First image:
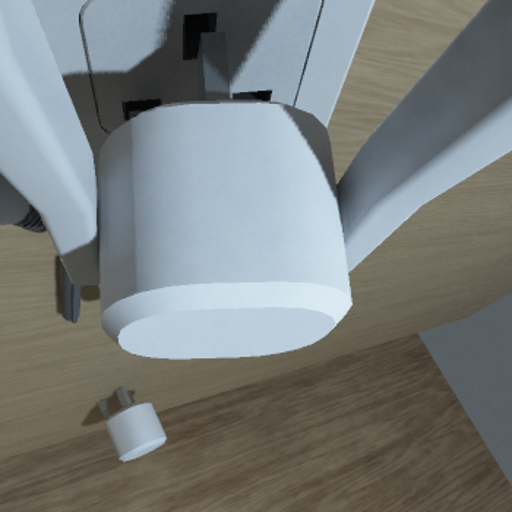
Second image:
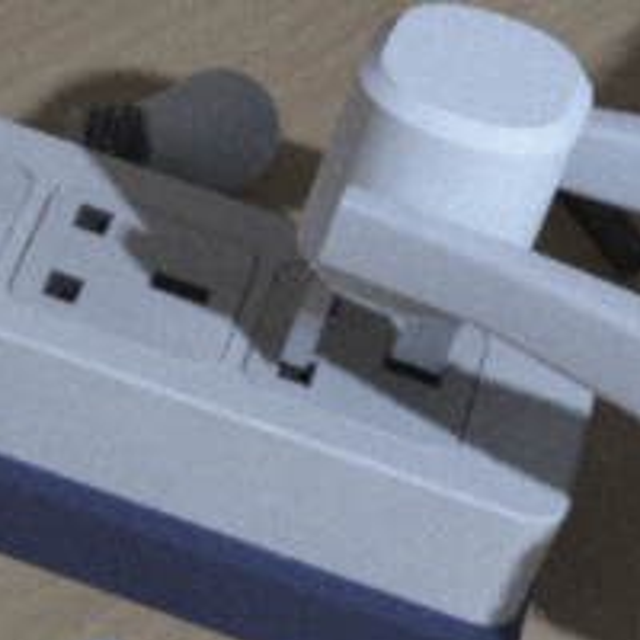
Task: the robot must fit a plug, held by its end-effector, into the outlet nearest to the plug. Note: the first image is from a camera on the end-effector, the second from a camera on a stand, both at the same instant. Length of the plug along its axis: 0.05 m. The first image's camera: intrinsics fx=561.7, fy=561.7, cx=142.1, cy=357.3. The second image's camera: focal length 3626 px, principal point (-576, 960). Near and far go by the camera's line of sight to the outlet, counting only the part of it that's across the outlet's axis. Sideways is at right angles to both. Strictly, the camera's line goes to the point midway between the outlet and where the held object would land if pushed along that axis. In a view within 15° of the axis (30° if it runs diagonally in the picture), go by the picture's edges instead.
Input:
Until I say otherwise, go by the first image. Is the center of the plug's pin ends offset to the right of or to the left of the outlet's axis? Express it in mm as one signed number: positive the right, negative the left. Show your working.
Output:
Leading end at (204, 80), outlet at (197, 70)
Gap along the axis ≈ 2.4 mm
Pushed straight in, it lands at (203, 69)
Its miss has a component of 5.9 px to the right
Scale that way ≈ 5.41 px/mm
Offset = 5.9 / 5.41 = 1.1 mm
Answer: 1.1
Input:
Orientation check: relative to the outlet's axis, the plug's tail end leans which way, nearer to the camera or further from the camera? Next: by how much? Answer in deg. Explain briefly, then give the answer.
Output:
If it were straight, the plug would be seen about 48° from end-on
It's seen about 50° from end-on
Its tail end leans 50 - 48 = 2° further from the camera, so its leading end points nearer to the camera
Answer: further, 2°
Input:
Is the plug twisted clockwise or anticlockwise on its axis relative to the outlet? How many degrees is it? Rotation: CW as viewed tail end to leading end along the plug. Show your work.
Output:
Across its leading end, its midline runs from (128, 81) to (280, 78)
Matched to the outlet, that would run from (128, 85) to (281, 74)
So it's rolled about 4° clockwise
Answer: clockwise, 4°
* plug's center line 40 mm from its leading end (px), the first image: (219, 280)
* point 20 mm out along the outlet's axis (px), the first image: (205, 162)
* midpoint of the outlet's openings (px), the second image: (367, 353)
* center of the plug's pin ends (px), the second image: (371, 345)
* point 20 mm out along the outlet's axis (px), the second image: (412, 248)
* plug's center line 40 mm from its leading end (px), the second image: (459, 122)
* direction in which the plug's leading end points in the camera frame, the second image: [-0.15, 0.71, 0.69]
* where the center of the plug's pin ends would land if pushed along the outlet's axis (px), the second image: (366, 357)
